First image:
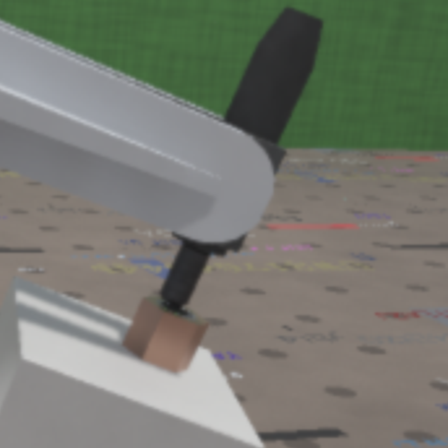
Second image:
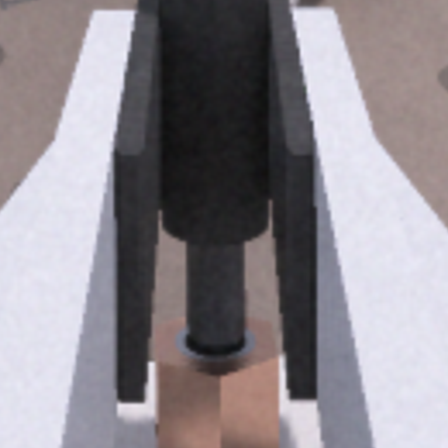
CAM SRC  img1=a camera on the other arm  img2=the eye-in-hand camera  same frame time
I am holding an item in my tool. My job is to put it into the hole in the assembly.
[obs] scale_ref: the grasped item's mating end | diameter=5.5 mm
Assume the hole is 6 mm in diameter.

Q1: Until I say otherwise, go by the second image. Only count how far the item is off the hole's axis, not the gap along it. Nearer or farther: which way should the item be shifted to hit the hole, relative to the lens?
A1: Farther
